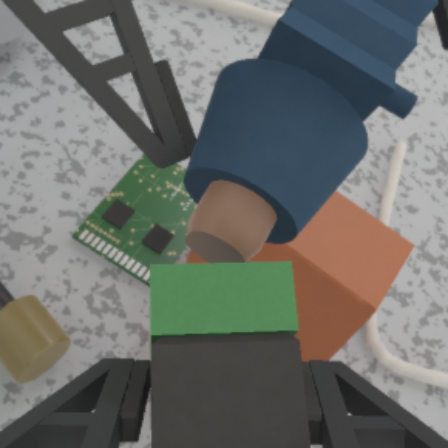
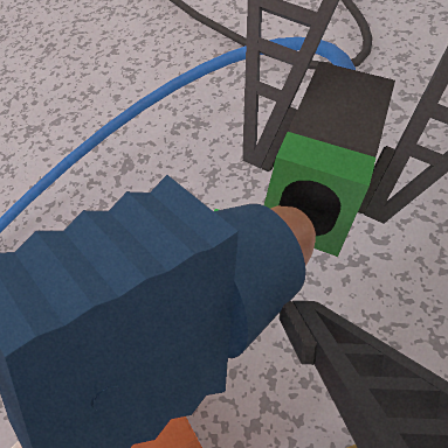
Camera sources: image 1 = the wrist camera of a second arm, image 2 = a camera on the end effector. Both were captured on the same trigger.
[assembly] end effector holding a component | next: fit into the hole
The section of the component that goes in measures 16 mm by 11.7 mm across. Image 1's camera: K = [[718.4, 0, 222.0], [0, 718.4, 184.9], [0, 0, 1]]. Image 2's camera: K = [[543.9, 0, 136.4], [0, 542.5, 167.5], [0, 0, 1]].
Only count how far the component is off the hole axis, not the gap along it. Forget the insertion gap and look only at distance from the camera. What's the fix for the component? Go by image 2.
Move it toward the camera.

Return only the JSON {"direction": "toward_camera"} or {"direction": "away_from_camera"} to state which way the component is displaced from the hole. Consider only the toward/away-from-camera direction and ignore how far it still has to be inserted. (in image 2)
{"direction": "away_from_camera"}

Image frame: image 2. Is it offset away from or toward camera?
Away

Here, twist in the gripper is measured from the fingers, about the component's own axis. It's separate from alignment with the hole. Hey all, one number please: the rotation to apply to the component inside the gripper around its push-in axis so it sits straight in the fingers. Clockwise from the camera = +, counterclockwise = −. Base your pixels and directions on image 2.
6°

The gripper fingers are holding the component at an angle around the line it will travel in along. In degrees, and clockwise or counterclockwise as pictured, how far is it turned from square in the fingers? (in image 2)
6 degrees, counterclockwise

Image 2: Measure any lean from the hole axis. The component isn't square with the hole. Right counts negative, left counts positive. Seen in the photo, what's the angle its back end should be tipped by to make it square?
-31°

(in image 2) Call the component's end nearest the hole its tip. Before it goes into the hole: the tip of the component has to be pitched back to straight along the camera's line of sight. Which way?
Toward the lens

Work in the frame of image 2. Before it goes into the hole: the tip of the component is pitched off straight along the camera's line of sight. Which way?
Away from the lens

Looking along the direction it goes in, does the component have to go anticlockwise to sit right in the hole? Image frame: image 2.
No

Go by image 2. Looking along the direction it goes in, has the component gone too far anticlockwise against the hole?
Yes
